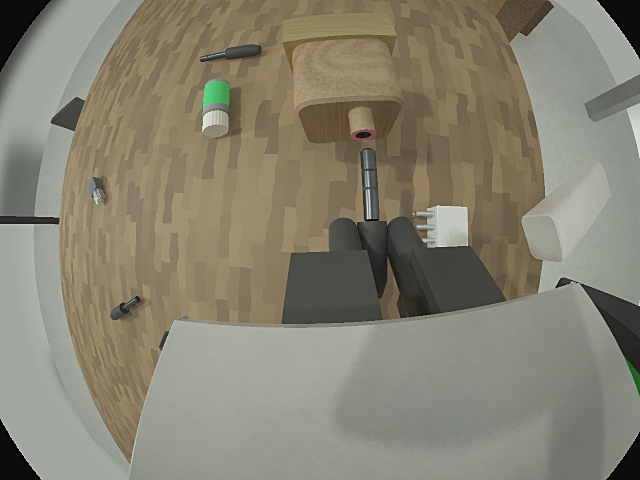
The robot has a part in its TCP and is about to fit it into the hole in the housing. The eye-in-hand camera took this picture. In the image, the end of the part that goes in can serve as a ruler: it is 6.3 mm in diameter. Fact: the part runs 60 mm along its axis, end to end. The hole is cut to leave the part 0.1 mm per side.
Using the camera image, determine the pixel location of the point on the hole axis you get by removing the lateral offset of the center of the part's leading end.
x=365, y=148
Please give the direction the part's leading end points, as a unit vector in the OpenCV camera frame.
[-0.03, -1.00, -0.05]
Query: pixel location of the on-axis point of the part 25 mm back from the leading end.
x=371, y=209
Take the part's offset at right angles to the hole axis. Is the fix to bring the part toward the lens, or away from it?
Toward the lens, 2 mm.
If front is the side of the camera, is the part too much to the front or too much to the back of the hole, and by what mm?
Too much to the back, 2 mm.
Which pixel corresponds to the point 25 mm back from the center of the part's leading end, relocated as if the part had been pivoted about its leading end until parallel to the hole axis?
x=374, y=209
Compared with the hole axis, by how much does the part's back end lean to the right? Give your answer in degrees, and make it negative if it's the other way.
-3
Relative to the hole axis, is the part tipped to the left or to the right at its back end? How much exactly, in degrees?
3° left
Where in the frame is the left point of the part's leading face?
x=362, y=150
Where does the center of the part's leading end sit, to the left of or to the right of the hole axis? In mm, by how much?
1 mm right
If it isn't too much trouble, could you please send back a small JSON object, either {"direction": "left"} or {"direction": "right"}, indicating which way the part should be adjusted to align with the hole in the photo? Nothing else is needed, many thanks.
{"direction": "left"}
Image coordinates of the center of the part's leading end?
x=367, y=149
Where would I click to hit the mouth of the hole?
x=363, y=135
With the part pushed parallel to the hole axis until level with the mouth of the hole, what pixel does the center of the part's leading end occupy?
x=365, y=137
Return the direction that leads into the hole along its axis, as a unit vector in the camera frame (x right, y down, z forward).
[-0.08, -1.00, -0.04]
